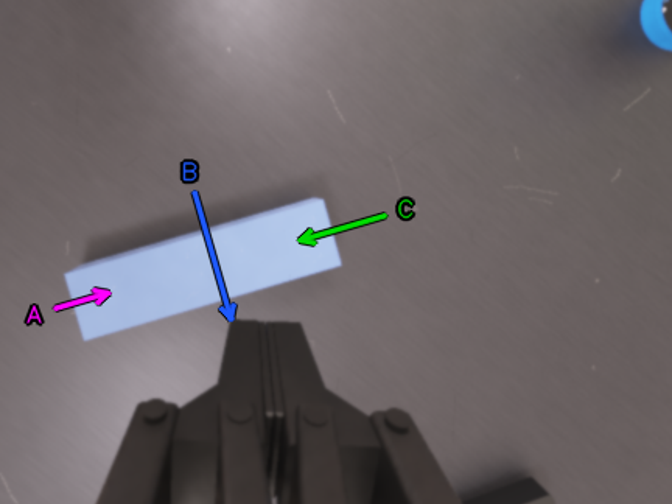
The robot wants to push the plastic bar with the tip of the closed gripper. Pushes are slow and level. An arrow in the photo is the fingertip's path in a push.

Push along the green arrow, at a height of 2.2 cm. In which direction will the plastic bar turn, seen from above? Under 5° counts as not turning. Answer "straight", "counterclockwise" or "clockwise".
straight
